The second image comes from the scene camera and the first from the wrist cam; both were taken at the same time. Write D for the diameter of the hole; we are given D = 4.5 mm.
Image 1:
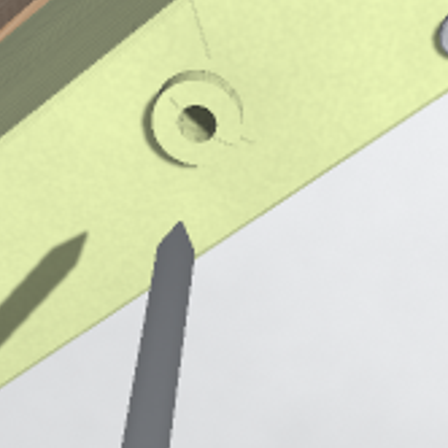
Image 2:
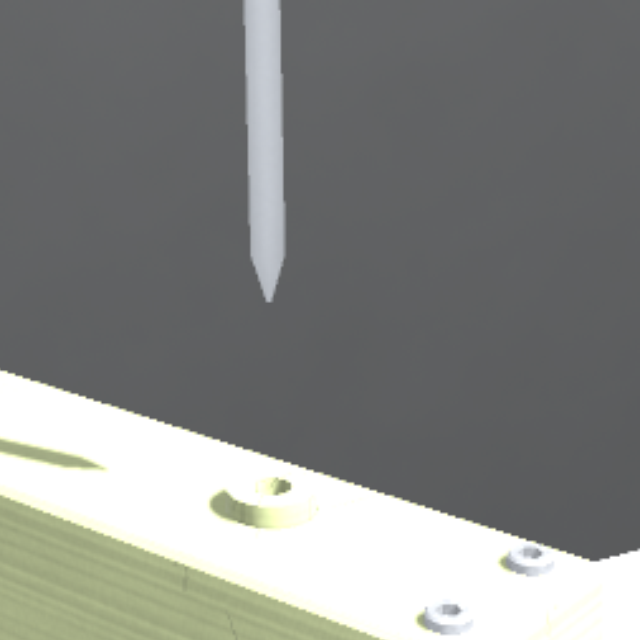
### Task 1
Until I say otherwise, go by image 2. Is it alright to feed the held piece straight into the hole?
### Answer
Yes. It's lined up and straight, so guide it straight in.
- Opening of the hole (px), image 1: [197, 124]
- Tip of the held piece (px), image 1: [180, 223]
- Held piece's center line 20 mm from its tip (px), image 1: [162, 341]
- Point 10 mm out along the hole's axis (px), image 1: [189, 165]
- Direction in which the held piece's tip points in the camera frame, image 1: [0.00, -0.69, 0.73]
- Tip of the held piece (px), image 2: [268, 301]
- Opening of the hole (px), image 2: [271, 486]
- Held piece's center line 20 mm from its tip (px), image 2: [264, 126]
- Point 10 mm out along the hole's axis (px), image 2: [269, 405]
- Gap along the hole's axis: 22.4 mm
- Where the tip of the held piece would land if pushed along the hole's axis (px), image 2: [272, 486]
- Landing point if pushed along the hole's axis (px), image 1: [197, 123]
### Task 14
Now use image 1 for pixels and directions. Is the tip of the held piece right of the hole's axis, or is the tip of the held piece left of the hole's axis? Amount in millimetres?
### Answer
0.0 mm
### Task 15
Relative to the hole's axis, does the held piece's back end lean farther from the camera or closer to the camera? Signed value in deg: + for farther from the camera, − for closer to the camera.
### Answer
0
